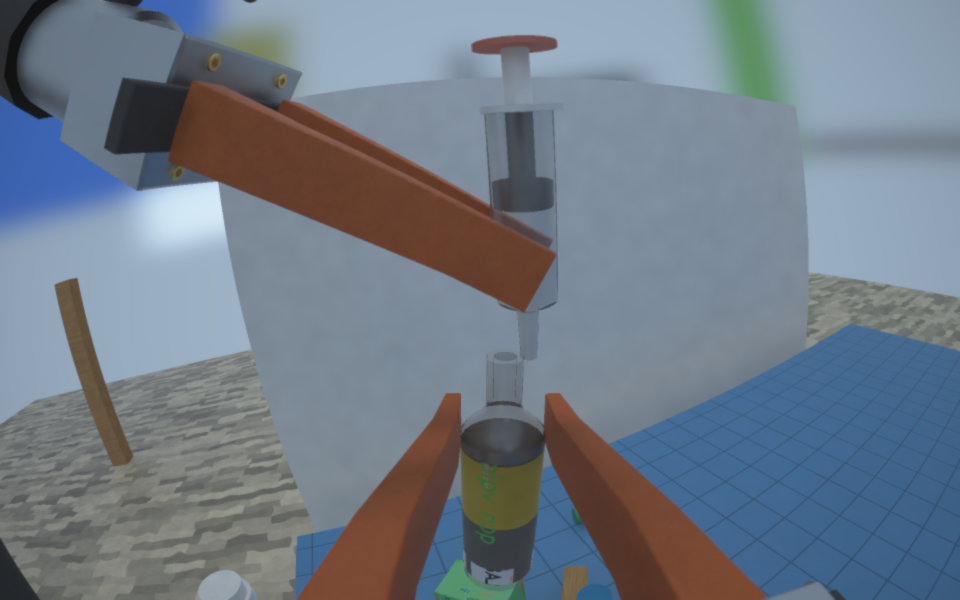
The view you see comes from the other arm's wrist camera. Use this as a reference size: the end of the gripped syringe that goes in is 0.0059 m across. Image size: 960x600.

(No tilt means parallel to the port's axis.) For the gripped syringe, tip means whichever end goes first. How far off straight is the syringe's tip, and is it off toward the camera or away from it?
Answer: 8°, away from the camera
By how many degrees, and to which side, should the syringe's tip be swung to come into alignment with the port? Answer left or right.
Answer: 4 degrees, left
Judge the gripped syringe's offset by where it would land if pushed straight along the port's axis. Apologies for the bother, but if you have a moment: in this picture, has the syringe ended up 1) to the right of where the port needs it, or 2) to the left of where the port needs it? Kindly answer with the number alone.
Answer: 1
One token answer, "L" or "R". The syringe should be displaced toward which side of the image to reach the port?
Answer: L
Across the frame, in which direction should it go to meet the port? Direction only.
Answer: left
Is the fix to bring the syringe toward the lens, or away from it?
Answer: Away from the lens, 3.5 mm.
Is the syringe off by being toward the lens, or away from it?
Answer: Toward the lens, 3.5 mm.
